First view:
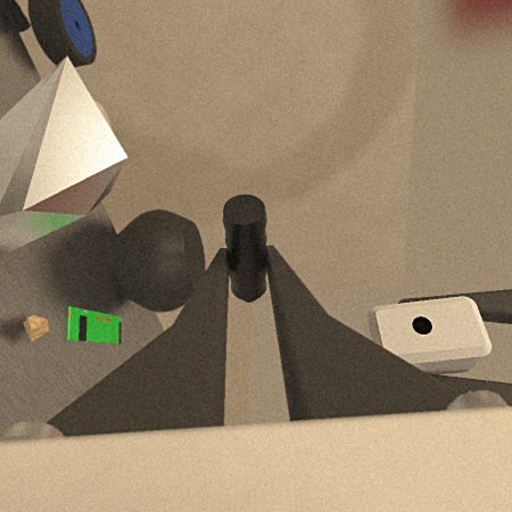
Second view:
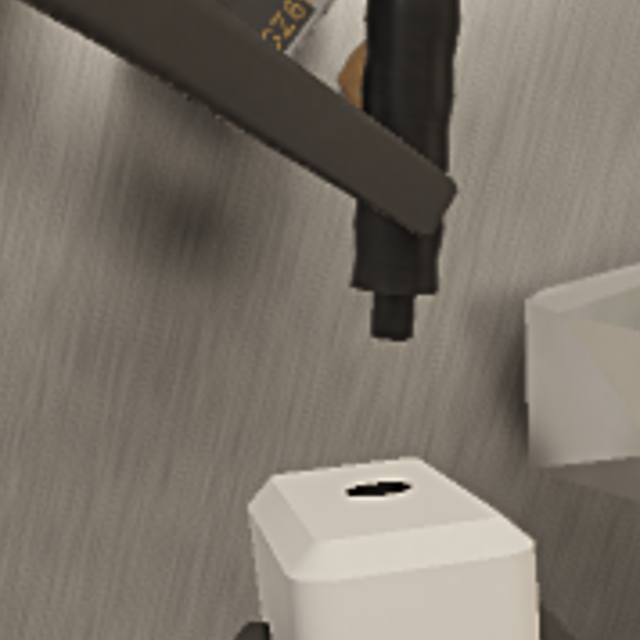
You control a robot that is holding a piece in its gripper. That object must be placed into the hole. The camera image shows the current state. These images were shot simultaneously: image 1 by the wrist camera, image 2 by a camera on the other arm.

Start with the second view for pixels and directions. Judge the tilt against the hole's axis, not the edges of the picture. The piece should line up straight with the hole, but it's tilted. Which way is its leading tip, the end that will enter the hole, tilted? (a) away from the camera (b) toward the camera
a

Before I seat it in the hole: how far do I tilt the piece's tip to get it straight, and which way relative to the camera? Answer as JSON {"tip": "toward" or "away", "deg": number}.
{"tip": "toward", "deg": 6}

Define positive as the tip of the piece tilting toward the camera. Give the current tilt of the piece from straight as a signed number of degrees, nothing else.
-6

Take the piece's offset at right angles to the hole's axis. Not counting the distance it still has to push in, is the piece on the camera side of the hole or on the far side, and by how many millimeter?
On the far side, 49.4 mm.

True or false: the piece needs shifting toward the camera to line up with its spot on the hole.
True

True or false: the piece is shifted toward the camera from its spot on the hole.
False

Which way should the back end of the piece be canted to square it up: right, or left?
It should be canted left.

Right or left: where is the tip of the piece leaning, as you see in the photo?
left

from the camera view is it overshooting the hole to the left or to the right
to the right

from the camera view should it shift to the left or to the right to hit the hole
to the left

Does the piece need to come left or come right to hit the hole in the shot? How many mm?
Left, 2.5 mm
